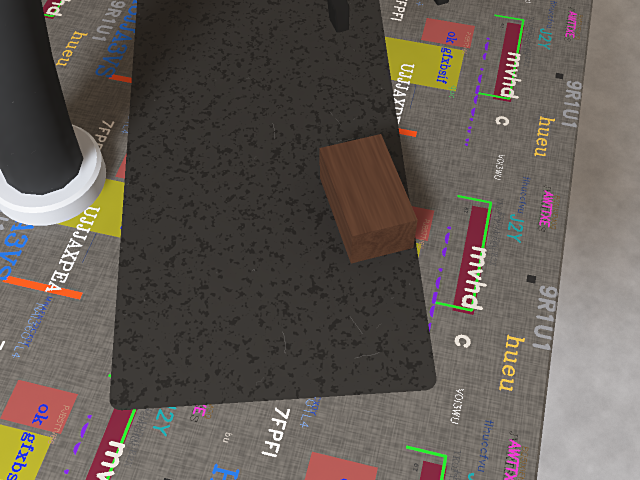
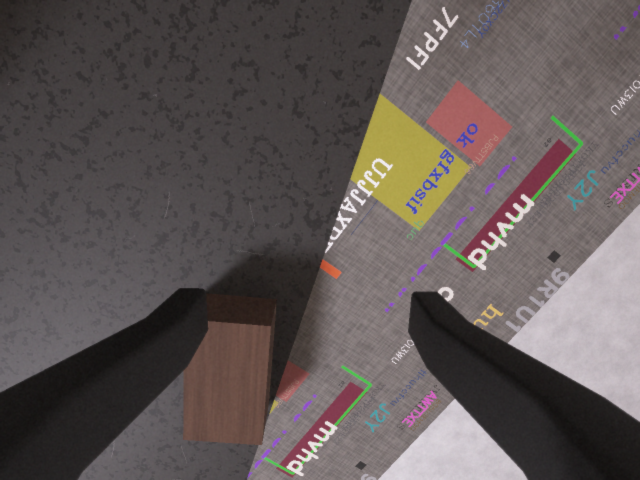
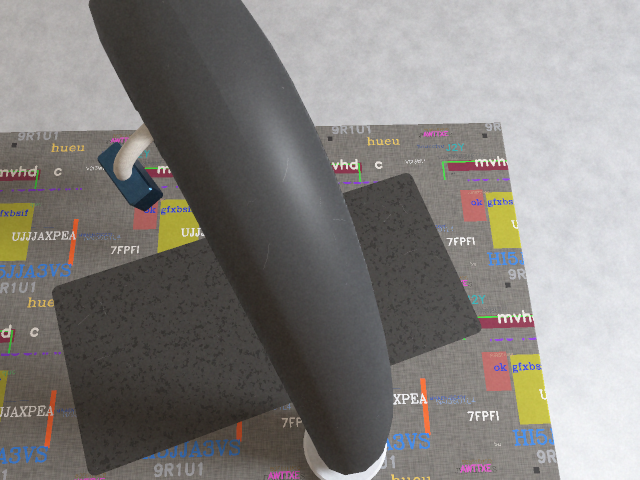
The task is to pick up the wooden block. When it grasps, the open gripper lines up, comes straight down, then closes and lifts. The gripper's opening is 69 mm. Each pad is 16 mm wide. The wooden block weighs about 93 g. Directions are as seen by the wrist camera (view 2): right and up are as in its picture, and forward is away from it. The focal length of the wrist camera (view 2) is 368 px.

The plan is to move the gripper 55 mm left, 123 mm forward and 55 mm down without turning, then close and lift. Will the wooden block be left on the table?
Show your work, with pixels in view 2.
Open fingertips: (181, 357) and (283, 358)
Their height above the table: 10 mm
Way in: clear.
The fingers overlap it by 28 mm from their tips.
Width at the pads: 49 mm
Once gripped, the pads press on it head-on.
Weight: about 93 g
Center of mass: (231, 367), 0 mm horizontally from the middle of where it's gripped
The pads can hold that.
Answer: No.

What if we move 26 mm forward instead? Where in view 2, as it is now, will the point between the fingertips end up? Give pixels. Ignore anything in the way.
(311, 300)

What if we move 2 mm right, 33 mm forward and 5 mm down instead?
(316, 309)

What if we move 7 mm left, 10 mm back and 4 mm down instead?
(285, 329)

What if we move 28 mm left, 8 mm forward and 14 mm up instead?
(233, 270)

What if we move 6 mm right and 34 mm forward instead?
(324, 296)

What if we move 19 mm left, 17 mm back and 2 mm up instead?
(244, 317)

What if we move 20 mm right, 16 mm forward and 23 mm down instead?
(361, 362)

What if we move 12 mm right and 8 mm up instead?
(344, 288)
